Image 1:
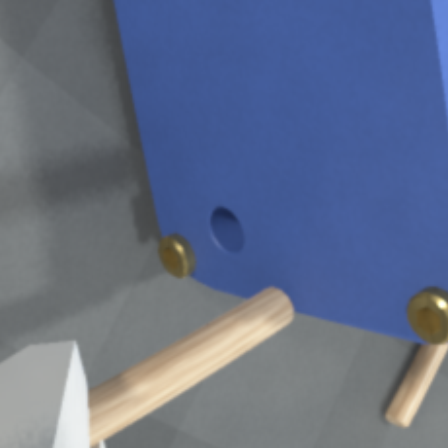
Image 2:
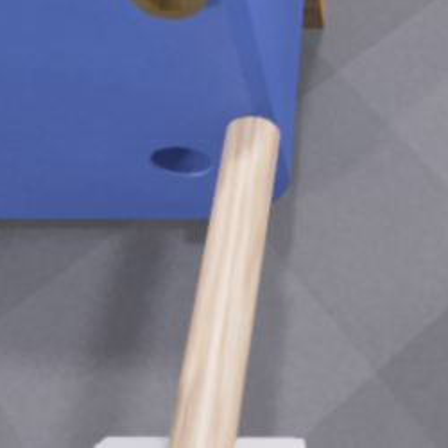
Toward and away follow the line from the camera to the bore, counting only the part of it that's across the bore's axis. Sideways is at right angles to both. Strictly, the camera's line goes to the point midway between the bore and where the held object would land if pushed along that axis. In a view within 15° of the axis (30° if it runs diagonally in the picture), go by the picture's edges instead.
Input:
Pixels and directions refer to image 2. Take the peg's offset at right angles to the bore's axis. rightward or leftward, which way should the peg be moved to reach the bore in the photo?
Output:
leftward
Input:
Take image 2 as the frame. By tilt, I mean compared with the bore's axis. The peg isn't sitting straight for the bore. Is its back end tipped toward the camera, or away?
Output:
Toward
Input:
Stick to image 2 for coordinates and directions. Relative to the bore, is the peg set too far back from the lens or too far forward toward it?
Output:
Too far forward toward the lens, 10 mm.
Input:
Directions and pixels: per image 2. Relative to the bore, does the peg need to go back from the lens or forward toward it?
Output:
Back from the lens, 10 mm.
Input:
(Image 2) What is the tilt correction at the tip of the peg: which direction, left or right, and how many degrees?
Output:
Left, 3°
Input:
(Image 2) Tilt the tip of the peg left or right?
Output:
Left
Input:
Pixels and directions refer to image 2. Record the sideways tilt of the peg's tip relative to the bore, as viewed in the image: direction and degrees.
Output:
Right, 3°
